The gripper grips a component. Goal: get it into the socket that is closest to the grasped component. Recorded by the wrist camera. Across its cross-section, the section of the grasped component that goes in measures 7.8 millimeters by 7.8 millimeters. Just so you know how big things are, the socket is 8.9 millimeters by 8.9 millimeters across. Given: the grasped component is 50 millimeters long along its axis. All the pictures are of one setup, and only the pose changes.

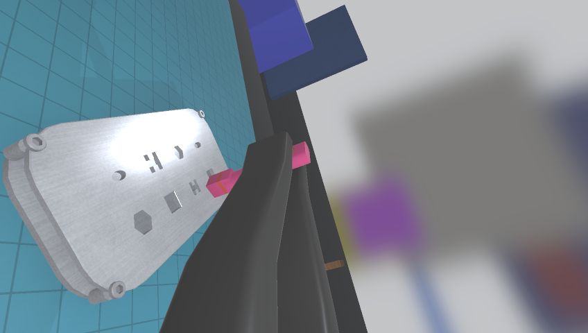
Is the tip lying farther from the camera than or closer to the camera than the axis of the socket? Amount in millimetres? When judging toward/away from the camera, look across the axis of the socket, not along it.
Farther, 3.1 mm
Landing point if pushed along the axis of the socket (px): (176, 199)

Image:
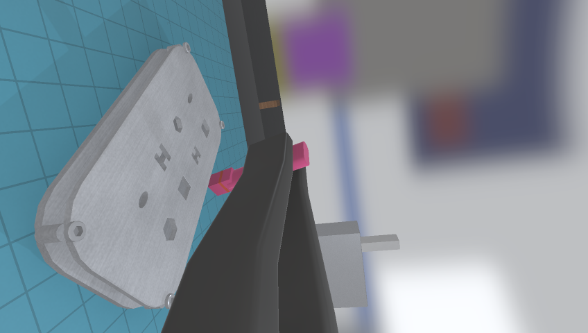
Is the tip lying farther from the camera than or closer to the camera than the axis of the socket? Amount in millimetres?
Farther, 4.7 mm
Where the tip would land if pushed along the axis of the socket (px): (189, 188)

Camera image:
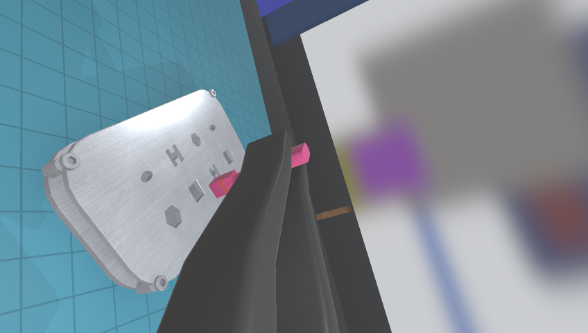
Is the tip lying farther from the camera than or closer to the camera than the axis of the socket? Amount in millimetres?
Closer, 2.3 mm
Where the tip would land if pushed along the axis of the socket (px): (195, 194)
